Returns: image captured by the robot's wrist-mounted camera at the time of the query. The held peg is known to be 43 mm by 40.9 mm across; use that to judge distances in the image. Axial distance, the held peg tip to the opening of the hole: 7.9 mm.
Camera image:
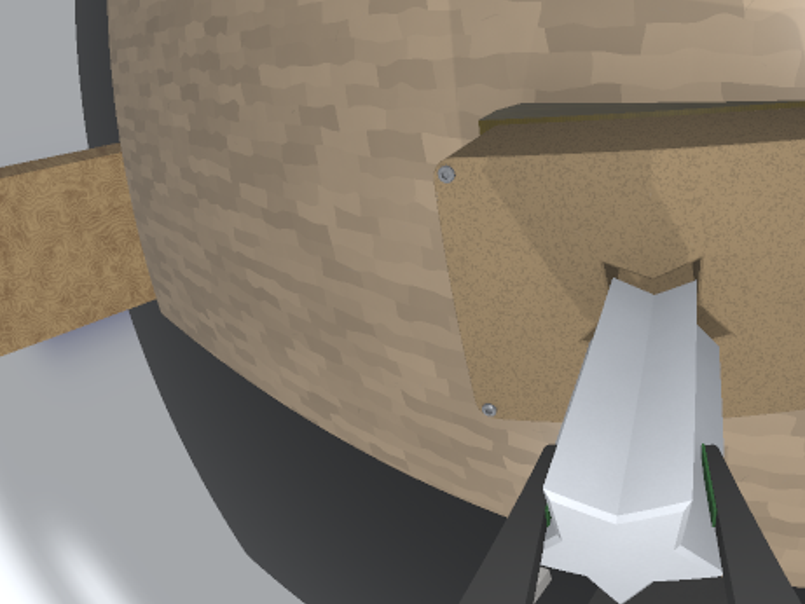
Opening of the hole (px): (655, 319)
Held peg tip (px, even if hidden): (654, 325)
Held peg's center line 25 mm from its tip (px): (648, 368)
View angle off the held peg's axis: 31°
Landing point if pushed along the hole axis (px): (654, 314)
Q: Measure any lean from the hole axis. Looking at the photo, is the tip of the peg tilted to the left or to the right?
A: To the right.
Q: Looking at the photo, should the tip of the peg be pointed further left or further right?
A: It should be pointed further left.
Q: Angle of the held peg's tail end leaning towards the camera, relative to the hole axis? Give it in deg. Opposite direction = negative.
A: 0
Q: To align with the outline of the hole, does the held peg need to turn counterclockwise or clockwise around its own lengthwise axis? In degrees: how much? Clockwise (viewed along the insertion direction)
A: 3° counterclockwise
